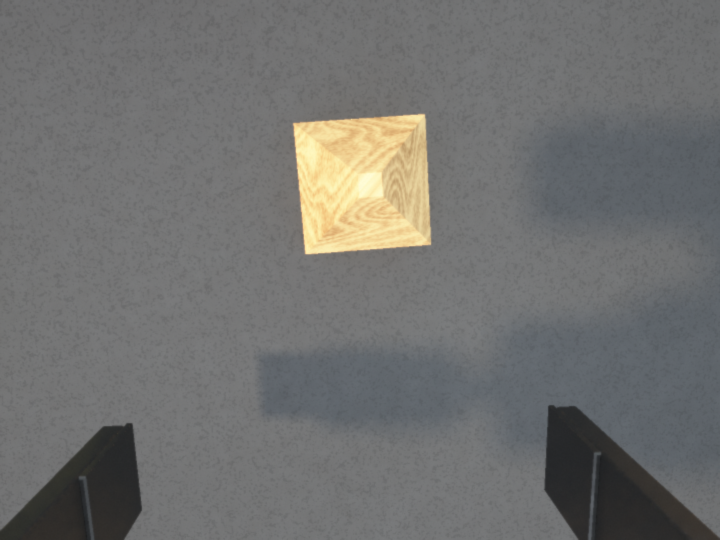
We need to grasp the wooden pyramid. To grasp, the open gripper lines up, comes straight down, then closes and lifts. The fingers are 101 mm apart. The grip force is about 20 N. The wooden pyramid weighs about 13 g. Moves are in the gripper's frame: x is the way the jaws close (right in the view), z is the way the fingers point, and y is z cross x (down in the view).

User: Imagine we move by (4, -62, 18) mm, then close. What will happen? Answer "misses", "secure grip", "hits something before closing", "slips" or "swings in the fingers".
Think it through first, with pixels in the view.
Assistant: Open fingertips: (159, 207) and (543, 198)
Their height above the table: 33 mm
Way in: clear.
Between the pads: nothing. They close 3 mm short of it.
Answer: misses
